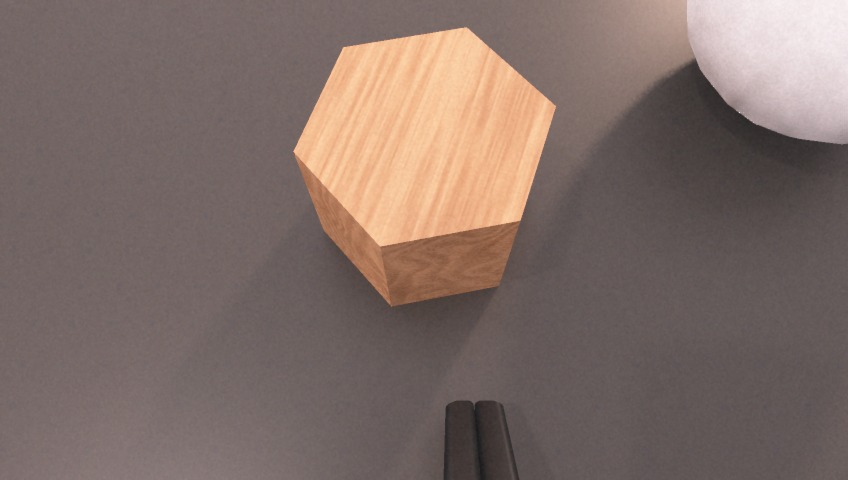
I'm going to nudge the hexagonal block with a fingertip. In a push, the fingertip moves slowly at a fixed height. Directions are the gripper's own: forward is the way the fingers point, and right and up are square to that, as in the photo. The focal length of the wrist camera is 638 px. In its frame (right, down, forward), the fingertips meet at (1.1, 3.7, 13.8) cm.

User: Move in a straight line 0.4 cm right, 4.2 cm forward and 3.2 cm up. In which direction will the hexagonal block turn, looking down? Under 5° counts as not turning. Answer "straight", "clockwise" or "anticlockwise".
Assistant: anticlockwise

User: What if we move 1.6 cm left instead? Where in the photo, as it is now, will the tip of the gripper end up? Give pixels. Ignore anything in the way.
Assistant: (400, 409)

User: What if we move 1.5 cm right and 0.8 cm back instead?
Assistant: (548, 439)

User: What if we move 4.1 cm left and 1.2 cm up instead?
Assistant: (277, 368)
